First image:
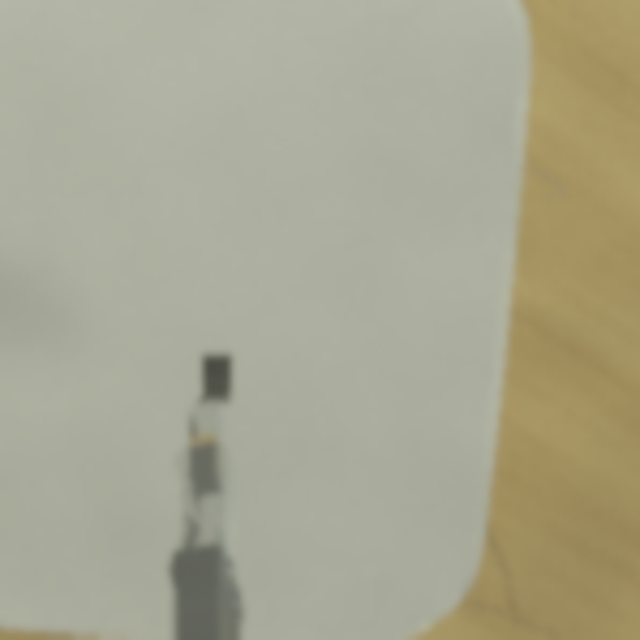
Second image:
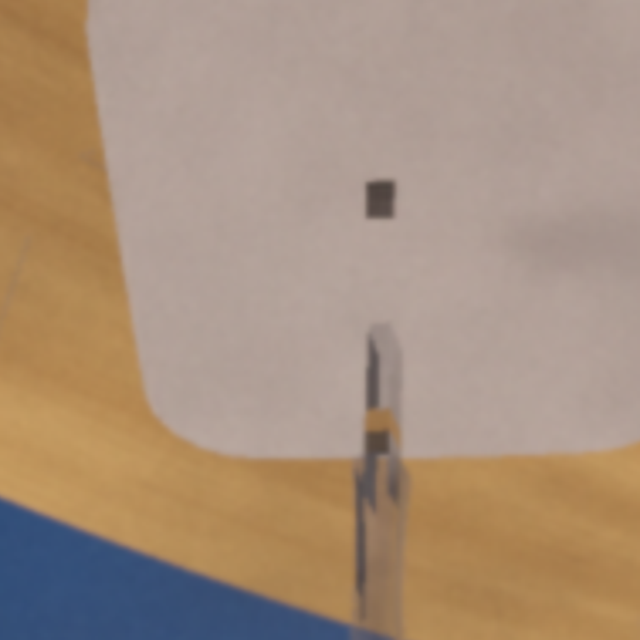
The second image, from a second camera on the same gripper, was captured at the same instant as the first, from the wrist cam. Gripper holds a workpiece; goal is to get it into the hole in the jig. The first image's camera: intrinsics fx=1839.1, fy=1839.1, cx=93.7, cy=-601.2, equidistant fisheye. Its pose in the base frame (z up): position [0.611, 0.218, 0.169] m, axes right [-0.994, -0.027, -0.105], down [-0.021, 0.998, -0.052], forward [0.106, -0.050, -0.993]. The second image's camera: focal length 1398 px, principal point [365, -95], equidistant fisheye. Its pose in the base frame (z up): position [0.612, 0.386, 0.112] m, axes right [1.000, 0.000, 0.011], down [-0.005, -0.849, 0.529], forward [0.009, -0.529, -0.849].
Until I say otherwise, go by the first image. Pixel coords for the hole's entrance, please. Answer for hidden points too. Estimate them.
[216, 378]

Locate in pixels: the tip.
[208, 421]

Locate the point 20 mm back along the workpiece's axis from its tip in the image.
[207, 515]

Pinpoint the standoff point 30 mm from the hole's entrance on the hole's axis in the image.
[197, 556]

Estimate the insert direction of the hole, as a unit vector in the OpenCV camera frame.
[0.11, 0.05, 0.99]

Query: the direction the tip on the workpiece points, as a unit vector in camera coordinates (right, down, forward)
[0.06, 0.20, 0.98]

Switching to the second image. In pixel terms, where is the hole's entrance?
[380, 200]

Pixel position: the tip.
[385, 333]

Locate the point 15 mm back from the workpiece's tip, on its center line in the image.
[382, 486]

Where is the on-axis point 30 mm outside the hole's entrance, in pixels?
[388, 463]

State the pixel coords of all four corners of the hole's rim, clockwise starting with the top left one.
[366, 181], [395, 180], [394, 218], [366, 219]

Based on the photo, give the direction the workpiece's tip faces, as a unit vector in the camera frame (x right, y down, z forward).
[0.03, -0.65, 0.76]

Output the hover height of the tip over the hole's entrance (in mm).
13.7

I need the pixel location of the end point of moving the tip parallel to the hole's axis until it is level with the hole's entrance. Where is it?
[382, 223]

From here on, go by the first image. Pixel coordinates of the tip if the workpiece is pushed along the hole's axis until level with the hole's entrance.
[216, 348]

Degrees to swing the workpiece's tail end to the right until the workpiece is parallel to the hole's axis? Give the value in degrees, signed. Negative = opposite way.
-2

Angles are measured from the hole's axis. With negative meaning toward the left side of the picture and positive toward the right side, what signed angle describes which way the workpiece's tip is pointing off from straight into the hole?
-2°

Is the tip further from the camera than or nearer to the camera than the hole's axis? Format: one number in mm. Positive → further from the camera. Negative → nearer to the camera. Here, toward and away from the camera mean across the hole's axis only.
-3.1

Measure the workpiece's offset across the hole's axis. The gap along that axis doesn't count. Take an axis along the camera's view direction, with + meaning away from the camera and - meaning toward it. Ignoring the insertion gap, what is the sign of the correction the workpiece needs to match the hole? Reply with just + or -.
+

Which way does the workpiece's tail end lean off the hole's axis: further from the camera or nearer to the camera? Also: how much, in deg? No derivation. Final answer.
9° nearer

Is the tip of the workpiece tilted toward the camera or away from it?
away

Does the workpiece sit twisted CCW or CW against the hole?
It sits twisted 14° CCW.

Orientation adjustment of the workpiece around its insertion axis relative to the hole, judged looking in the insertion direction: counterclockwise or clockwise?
clockwise

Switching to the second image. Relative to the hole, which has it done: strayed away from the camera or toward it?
away

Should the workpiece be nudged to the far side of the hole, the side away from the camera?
No

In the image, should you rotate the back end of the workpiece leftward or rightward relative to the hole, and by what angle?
Rightward, 2°

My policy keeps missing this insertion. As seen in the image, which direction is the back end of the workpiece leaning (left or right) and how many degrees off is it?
Left, 2 degrees
